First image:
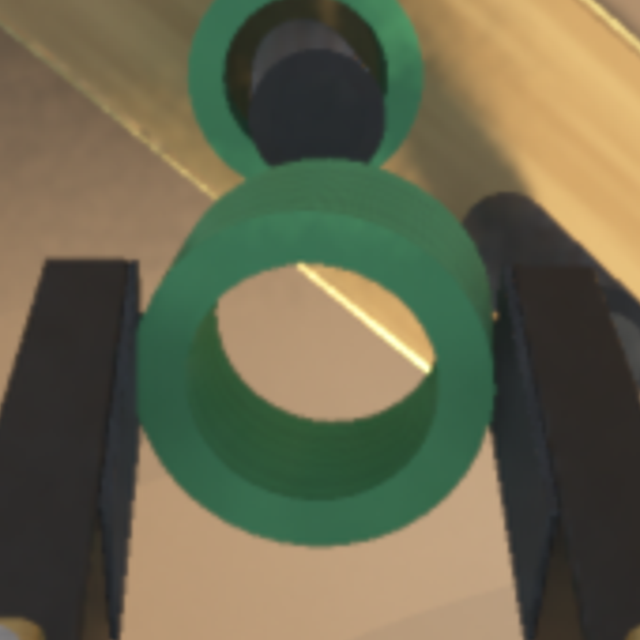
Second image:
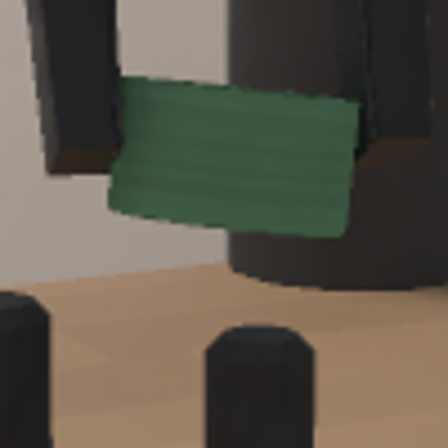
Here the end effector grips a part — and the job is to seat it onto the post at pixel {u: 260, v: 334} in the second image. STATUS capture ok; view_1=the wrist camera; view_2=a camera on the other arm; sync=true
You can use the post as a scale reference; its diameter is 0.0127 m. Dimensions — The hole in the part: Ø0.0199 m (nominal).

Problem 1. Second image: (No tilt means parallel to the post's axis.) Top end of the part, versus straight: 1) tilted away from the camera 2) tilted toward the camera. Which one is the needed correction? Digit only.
2
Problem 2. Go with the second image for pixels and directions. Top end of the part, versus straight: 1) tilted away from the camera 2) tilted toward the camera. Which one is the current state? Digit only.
1
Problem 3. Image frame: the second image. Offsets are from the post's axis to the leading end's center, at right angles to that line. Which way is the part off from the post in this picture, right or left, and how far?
Left, 4.0 mm
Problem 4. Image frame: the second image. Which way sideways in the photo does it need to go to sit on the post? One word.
right
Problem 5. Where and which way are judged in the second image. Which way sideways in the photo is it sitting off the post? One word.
left
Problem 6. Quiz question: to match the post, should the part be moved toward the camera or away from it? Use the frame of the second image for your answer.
Toward it
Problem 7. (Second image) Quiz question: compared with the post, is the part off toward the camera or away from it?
Away from it
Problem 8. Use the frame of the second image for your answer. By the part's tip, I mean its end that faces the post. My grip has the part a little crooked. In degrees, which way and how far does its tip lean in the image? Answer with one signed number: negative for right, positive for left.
5.9°
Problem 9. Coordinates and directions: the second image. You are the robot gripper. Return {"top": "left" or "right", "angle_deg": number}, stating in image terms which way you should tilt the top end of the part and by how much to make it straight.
{"top": "left", "angle_deg": 5.9}
